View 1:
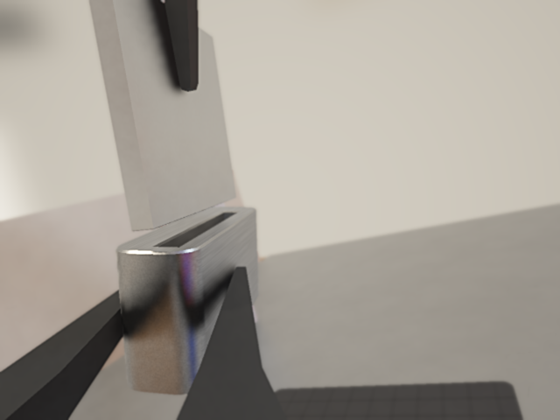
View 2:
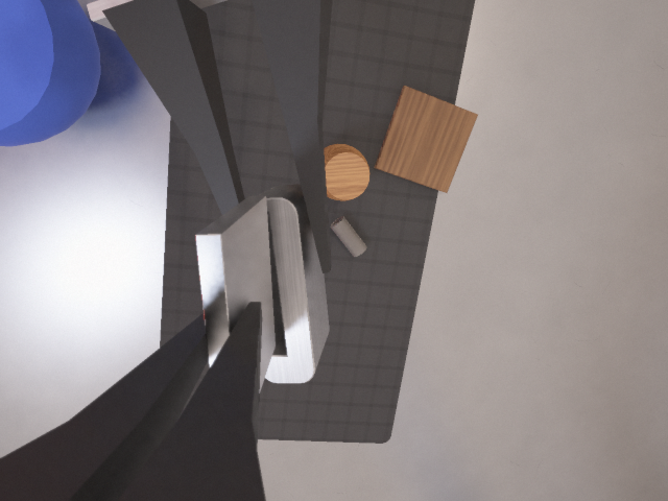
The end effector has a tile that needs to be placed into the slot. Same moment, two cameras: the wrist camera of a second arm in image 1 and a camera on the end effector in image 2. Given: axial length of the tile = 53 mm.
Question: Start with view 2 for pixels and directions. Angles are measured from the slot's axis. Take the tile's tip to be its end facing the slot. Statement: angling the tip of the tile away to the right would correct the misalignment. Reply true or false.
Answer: true
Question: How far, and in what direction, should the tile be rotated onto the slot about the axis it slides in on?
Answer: 4 degrees counterclockwise
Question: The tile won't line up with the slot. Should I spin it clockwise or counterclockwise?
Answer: Spin it 4° counterclockwise.
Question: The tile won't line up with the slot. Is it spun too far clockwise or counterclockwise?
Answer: It's spun 4° too far clockwise.
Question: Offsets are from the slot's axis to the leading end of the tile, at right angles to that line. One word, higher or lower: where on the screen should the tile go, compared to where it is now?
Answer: lower
